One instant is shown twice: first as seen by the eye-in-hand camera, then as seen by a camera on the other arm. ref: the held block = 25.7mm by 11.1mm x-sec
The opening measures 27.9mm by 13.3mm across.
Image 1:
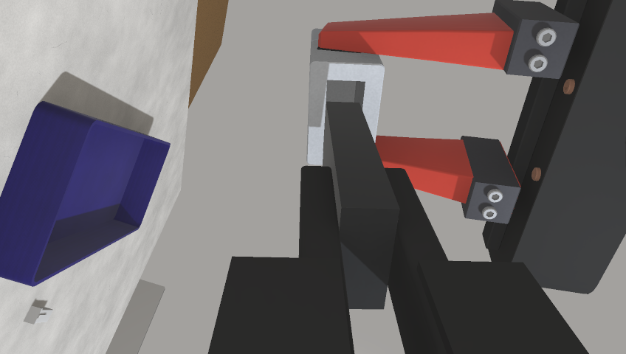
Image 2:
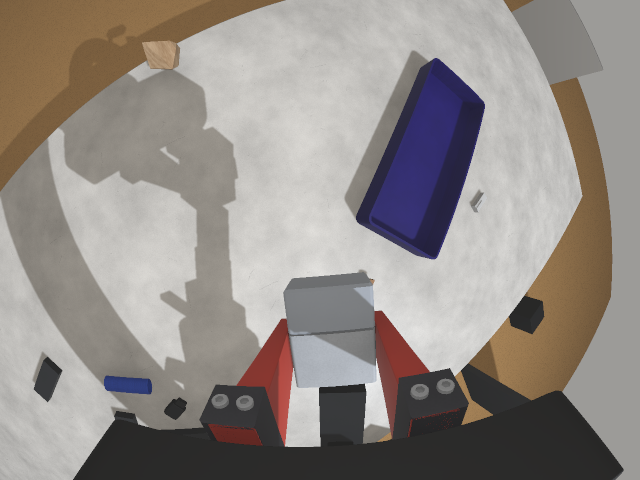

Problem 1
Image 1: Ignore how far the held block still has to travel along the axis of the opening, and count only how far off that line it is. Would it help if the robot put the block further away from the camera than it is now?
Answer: No
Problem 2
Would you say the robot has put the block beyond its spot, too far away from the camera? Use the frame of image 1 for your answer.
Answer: Yes
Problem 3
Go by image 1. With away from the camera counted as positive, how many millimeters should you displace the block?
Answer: -2 mm
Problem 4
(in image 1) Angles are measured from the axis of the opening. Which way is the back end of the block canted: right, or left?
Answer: It's canted right.
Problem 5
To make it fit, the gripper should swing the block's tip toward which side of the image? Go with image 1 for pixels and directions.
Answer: Right
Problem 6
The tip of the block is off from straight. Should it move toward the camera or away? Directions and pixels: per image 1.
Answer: toward
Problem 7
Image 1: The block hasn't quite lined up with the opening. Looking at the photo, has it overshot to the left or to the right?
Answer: It has overshot to the left.
